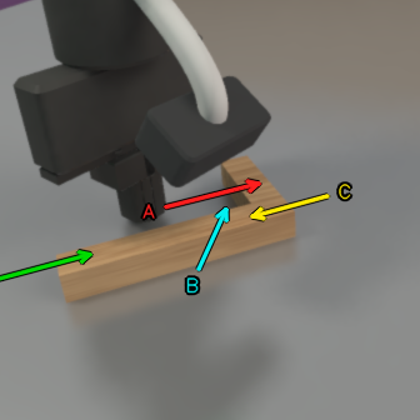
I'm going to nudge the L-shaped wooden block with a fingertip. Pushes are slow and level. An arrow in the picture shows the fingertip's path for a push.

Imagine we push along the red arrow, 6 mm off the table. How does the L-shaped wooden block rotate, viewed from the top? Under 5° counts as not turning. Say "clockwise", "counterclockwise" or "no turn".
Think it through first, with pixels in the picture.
The push goes from (165, 207) to (258, 183).
In the picture, it goes mostly right.
The center of mass is at (205, 225). Projected to the push's height, it's at (206, 229).
The push's line passes above the center of mass.
Pushing right, above the center of mass, turns it clockwise.
Answer: clockwise
